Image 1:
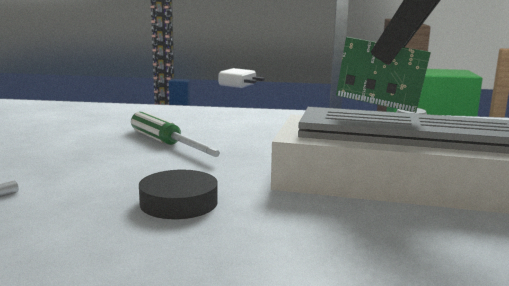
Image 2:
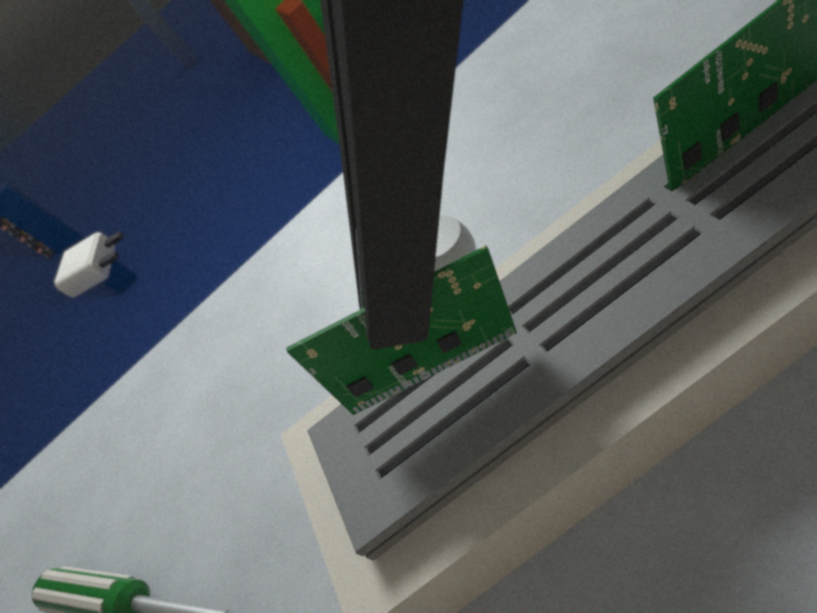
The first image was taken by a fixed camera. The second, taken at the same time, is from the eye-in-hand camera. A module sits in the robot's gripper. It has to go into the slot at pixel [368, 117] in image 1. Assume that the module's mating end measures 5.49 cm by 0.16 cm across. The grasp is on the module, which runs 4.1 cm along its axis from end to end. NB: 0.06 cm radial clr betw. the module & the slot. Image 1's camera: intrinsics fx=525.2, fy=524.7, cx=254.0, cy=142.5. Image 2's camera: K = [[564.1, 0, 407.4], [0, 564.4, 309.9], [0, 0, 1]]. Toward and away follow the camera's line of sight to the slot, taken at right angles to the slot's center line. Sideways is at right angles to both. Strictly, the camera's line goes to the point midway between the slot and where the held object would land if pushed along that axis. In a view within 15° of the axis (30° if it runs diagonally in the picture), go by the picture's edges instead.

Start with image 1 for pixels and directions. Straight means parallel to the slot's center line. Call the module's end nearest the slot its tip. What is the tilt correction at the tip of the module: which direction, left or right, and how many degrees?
Right, 6°

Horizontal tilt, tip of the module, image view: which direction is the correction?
Right

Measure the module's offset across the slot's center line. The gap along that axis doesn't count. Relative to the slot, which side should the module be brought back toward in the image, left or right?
Left

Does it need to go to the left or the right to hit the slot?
left

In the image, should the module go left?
Yes

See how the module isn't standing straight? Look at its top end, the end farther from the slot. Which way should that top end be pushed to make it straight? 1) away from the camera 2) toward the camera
1

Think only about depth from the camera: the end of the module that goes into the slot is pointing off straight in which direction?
Away from the camera

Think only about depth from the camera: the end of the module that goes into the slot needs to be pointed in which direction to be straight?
Toward the camera
